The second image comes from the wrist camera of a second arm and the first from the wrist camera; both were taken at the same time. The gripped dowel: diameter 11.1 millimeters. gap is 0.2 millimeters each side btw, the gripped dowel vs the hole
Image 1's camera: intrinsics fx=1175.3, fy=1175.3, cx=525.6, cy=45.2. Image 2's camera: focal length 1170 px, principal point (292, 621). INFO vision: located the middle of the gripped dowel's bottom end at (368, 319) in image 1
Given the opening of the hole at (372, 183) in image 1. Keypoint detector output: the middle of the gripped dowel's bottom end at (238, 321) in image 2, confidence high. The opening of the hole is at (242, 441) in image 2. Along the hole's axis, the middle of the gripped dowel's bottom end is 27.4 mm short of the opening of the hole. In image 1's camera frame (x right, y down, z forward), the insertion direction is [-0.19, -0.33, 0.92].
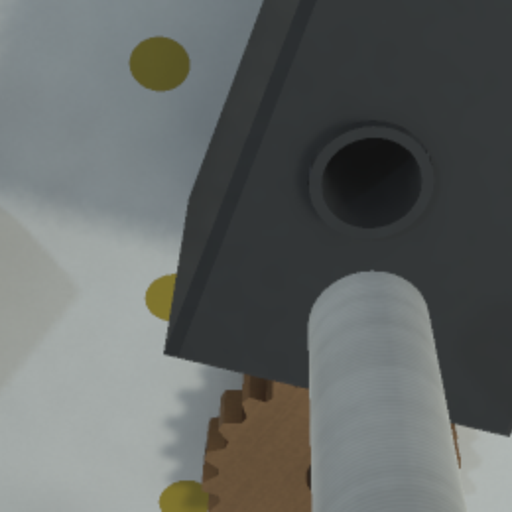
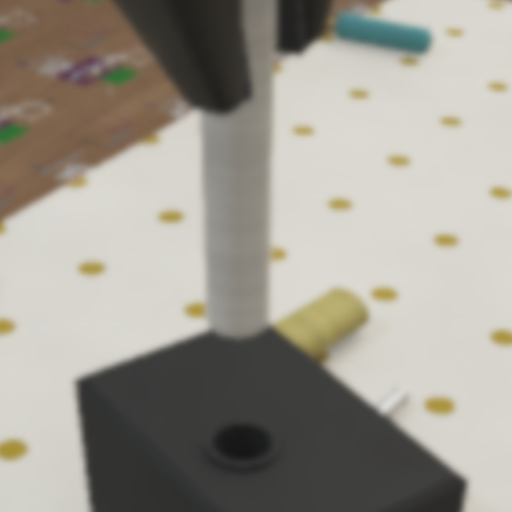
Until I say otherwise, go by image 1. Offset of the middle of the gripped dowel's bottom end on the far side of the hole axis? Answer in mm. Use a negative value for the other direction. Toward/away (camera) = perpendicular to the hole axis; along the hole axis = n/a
0
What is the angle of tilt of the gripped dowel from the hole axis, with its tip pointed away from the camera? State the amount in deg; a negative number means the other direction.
0
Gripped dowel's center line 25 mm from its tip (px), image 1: (388, 507)
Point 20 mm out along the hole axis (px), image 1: (386, 273)
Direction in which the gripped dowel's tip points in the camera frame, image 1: [-0.18, -0.33, 0.92]
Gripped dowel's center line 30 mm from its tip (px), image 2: (237, 150)
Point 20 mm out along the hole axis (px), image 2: (243, 351)
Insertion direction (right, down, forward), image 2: [-0.03, 0.69, 0.73]
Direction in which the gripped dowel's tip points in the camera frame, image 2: [-0.03, 0.68, 0.73]
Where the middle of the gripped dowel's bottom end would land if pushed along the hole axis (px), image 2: (238, 448)
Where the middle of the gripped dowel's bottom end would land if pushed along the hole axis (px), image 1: (352, 188)
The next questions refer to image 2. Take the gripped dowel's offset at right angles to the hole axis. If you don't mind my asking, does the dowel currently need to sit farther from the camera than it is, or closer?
farther
